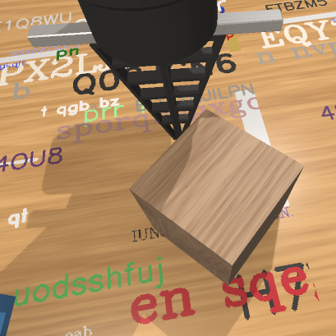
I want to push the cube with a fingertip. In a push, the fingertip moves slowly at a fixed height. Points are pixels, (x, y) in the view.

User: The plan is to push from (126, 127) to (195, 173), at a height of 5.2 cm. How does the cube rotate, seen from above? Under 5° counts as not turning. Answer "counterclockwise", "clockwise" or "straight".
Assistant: straight
